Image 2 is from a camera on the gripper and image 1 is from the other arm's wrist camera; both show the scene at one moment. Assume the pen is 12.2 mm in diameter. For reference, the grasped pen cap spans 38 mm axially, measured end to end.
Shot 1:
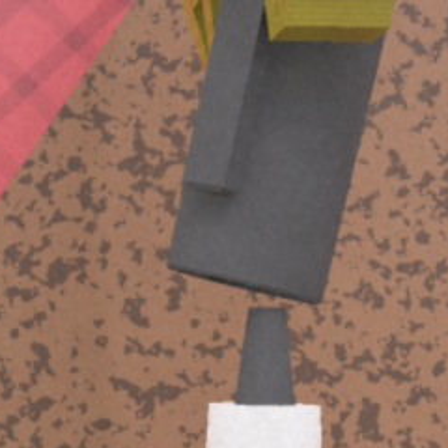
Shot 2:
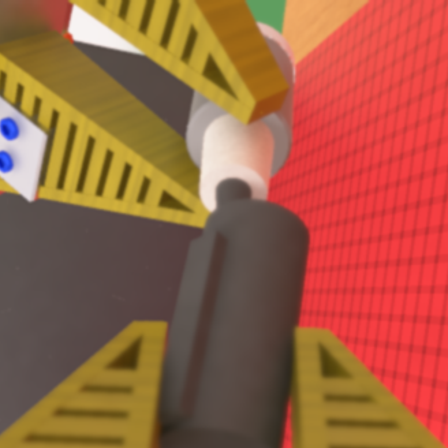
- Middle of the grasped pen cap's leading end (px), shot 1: [243, 286]
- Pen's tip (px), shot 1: [267, 307]
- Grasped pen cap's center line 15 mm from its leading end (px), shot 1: [277, 138]
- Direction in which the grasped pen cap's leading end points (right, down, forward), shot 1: [-0.23, 0.97, 0.11]
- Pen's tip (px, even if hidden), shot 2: [229, 229]
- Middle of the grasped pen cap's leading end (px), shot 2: [257, 234]
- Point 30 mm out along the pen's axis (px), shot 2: [213, 373]
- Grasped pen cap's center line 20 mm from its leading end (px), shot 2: [238, 343]
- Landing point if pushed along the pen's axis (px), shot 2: [257, 225]
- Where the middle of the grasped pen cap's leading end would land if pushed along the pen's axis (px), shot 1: [243, 308]
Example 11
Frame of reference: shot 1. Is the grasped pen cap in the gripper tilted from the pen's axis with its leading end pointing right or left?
Left
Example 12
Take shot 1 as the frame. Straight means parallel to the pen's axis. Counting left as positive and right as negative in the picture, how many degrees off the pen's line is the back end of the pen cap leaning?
-12°
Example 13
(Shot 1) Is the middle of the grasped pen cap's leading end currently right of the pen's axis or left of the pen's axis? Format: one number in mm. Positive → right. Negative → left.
-2.4
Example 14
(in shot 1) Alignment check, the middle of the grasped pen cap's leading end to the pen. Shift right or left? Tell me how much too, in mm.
2.4 mm right
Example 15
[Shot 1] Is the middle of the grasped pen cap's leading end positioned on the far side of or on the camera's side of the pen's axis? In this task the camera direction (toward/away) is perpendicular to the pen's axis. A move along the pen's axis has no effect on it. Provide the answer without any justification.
Far side
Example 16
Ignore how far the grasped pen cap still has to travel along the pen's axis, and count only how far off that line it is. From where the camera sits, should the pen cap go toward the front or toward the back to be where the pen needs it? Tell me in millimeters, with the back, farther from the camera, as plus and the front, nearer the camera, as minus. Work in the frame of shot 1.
-3.9 mm
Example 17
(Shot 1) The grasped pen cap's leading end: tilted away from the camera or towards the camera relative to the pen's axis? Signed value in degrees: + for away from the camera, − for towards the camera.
+1
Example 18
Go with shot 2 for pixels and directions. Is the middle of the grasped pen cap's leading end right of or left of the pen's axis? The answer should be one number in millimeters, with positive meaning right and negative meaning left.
+4.3
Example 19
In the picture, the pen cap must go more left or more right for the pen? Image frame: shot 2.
More left
